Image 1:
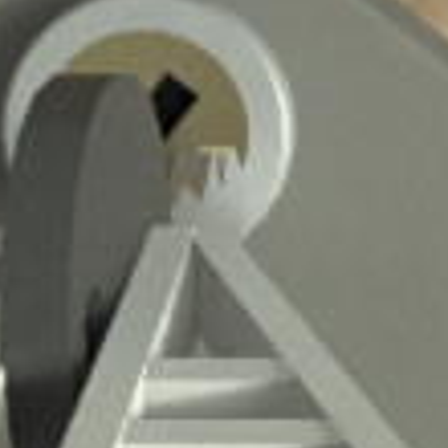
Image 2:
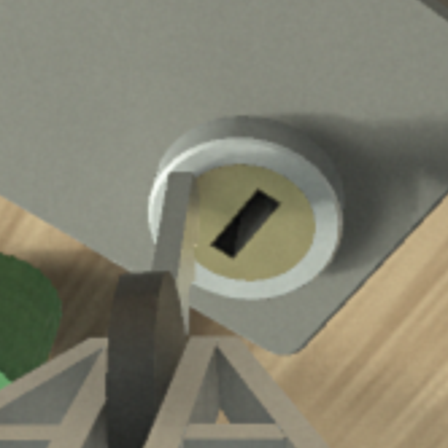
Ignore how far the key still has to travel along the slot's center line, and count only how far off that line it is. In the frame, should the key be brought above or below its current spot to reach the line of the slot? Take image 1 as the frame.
Above
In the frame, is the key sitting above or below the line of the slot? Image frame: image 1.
Below
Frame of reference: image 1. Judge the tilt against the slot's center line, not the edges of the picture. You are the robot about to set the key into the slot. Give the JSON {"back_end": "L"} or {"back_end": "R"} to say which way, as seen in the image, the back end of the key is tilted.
{"back_end": "L"}
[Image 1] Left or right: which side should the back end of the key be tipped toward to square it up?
Right
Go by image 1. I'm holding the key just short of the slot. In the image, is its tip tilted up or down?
Up
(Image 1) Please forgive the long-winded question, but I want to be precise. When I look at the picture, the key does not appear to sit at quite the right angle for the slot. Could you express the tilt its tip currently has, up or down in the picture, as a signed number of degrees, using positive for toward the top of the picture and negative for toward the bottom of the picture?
+3°
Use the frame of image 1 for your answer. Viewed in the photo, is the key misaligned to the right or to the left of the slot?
Right
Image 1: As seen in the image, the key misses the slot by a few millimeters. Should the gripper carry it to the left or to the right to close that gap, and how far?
To the left, 5.4 mm
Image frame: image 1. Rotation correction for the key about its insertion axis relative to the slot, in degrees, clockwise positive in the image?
+38
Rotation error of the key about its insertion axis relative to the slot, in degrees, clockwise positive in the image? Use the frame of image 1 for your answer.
-38
